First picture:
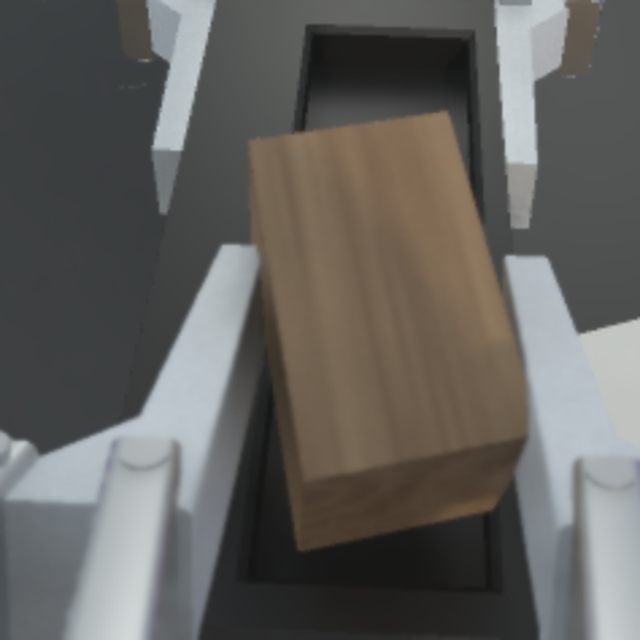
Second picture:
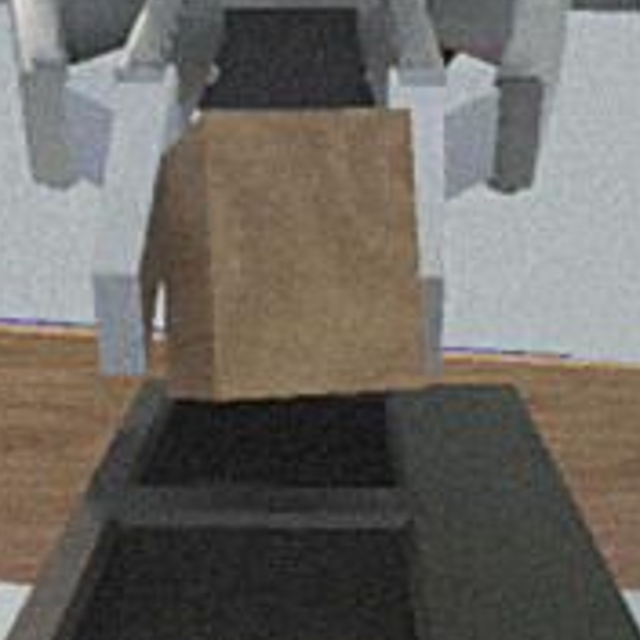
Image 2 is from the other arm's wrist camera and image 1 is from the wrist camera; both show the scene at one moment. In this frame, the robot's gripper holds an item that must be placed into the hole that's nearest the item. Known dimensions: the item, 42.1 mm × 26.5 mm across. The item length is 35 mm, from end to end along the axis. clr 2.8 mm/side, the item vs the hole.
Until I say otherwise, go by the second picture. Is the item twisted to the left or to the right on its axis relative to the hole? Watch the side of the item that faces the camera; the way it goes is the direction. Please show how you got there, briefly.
Across its leading end, its midline runs from x=189, y=398 to x=380, y=387
Matched to the hole, that would run from x=189, y=397 to x=384, y=387
So it's rolled about 15° to the right
Final answer: right

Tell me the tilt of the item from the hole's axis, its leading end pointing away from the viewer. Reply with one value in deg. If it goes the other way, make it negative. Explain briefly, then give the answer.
If it were straight, the item would be seen about 76° from end-on
It's seen about 89° from end-on
Its rear end leans 89 - 76 = 13° away from the viewer, so its leading end points toward the viewer
Final answer: -13

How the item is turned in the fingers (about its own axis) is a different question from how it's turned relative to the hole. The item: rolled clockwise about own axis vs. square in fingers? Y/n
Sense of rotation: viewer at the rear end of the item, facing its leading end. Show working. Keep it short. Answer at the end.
Across its leading end, its midline runs from x=189, y=398 to x=380, y=387
Square in the fingers, that would run from x=189, y=398 to x=384, y=387
So it's rolled about 14° anticlockwise
Final answer: no

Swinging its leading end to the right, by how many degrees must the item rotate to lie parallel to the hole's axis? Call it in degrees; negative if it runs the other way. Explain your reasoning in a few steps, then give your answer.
Leading end at x=286, y=392
30 mm back along its center line: x=275, y=174
If it were straight, that would be at x=287, y=173
The difference has a component of 12.5 px to the left
At about 7.41 px/mm, that's 12.5 / 7.41 = 1.7 mm
Its rear end leans asin(1.7 / 30) = 3° that way, so its leading end points to the right
Final answer: -3

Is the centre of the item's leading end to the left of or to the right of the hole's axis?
right

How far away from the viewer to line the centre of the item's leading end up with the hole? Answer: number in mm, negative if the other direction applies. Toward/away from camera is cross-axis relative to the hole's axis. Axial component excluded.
1.7

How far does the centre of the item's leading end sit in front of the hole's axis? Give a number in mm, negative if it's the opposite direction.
1.7

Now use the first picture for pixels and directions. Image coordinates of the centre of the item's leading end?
x=364, y=375

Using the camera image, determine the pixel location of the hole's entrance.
x=376, y=408

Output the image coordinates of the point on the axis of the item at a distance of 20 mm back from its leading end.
x=374, y=323

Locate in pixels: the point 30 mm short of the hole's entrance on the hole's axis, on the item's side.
x=380, y=285

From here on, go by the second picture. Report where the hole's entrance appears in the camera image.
x=273, y=432

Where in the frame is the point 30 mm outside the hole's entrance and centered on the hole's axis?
x=274, y=217

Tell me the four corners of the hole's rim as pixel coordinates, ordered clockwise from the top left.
x=175, y=390, x=384, y=392, x=397, y=485, x=134, y=482

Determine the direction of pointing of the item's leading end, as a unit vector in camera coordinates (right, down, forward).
[0.05, 1.00, -0.07]

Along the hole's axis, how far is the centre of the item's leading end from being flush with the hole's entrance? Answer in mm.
6.0 mm

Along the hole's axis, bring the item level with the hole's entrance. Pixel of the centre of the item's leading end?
x=286, y=435

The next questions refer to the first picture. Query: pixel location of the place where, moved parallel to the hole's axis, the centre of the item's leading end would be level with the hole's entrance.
x=364, y=397

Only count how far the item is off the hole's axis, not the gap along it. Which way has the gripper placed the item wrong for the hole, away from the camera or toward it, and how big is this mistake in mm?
Away from the camera, 1.7 mm.

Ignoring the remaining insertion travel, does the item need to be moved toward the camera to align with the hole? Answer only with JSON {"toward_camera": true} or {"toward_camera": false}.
{"toward_camera": true}
